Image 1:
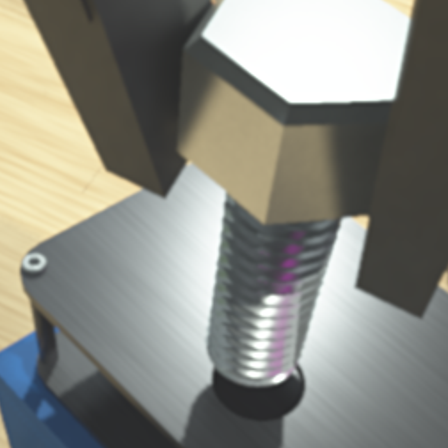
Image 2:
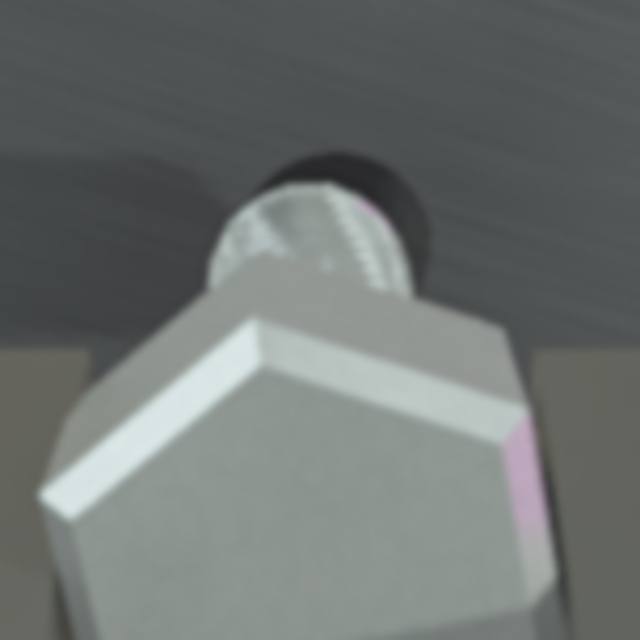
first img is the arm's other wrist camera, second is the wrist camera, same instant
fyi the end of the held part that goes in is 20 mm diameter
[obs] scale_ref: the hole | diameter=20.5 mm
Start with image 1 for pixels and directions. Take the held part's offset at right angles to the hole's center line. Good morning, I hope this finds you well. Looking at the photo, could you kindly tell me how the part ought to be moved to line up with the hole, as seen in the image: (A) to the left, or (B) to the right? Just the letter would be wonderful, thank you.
B
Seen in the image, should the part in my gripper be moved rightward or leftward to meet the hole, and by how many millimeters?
Rightward, 3 mm
